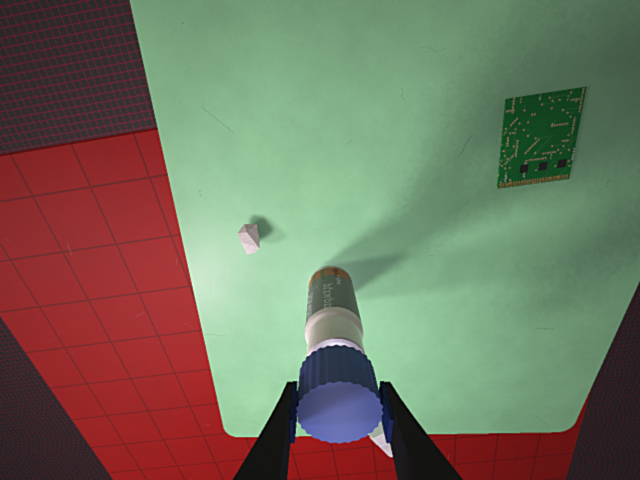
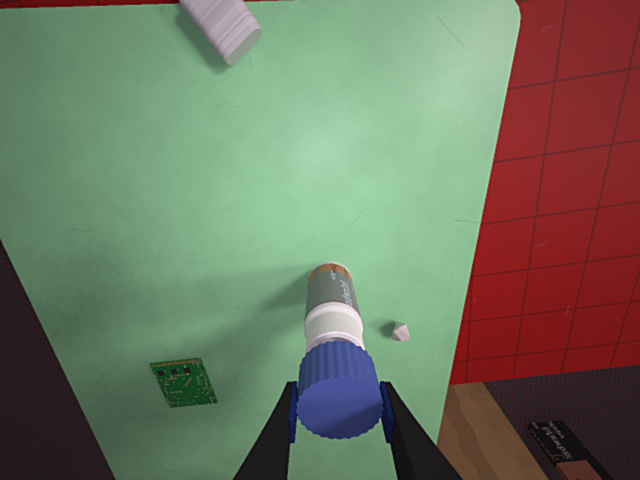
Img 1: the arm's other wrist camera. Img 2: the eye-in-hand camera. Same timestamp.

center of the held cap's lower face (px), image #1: [336, 374]
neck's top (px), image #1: [336, 361]
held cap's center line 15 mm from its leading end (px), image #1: [338, 399]
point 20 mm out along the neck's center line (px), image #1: [338, 392]
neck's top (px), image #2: [335, 357]
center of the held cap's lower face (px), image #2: [336, 370]
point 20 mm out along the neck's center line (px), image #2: [337, 387]
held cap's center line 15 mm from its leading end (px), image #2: [338, 395]
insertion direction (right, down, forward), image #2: [0.00, -0.35, 0.94]
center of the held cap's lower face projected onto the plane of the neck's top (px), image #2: [335, 357]
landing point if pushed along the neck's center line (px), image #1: [335, 361]
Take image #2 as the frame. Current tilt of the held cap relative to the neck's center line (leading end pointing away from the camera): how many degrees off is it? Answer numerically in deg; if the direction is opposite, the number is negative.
0
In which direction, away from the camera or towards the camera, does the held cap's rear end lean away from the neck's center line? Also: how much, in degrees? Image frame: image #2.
0 degrees
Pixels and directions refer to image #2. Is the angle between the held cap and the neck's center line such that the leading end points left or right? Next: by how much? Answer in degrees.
0 degrees
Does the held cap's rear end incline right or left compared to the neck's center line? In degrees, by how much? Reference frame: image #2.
0 degrees
